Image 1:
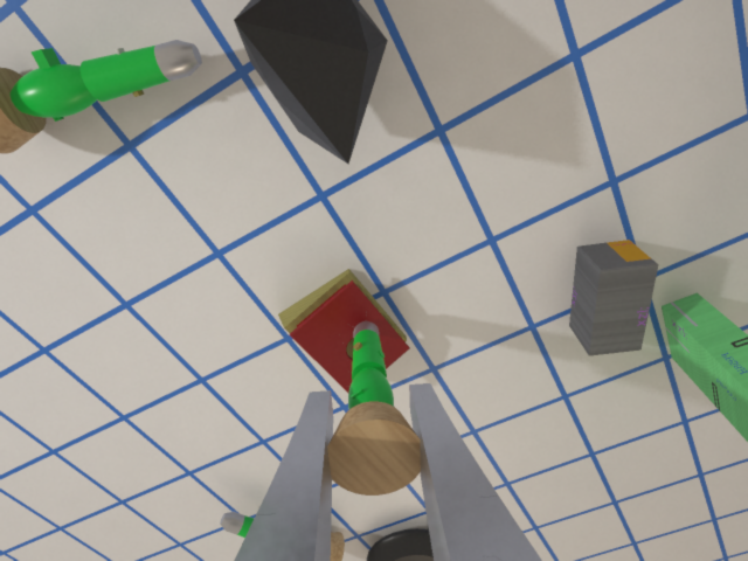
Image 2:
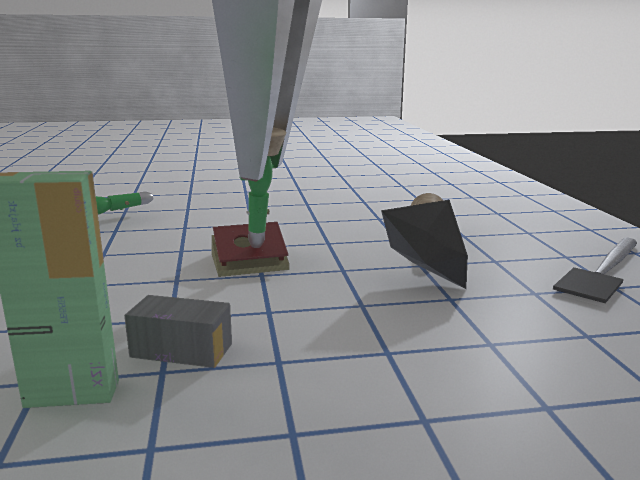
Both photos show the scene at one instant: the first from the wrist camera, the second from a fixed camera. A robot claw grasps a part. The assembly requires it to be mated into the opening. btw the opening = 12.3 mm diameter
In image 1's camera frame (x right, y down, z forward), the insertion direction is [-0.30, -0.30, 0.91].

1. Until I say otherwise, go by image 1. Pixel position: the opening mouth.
(360, 348)

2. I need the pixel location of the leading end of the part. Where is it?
(365, 327)

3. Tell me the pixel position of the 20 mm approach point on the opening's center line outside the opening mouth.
(373, 369)

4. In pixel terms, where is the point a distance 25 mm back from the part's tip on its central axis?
(368, 359)

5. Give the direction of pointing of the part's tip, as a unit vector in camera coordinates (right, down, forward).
[-0.05, -0.41, 0.91]

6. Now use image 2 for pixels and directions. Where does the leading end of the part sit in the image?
(256, 246)

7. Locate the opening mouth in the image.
(243, 240)

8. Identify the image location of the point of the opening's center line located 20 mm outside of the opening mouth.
(243, 216)

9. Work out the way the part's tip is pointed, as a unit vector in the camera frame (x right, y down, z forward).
[-0.09, 0.92, 0.39]

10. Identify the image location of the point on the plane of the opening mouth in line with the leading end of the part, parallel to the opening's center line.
(255, 247)

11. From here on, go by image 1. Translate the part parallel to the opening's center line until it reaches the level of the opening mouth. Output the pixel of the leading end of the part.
(365, 325)

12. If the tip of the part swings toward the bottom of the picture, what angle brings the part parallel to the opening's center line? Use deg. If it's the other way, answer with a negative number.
6.2

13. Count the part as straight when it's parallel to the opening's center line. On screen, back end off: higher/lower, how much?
Lower, 6.2°

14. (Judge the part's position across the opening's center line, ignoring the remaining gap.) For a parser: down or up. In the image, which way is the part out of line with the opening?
up

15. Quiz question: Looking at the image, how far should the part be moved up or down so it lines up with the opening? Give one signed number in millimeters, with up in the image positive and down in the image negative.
-10.7 mm

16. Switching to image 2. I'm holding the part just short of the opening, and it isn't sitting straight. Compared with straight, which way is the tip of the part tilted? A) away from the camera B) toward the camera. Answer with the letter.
B

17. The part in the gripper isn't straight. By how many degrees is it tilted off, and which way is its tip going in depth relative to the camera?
15.8°, tip toward the camera

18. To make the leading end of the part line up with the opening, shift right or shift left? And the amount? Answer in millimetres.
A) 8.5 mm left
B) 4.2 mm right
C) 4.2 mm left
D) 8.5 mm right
A
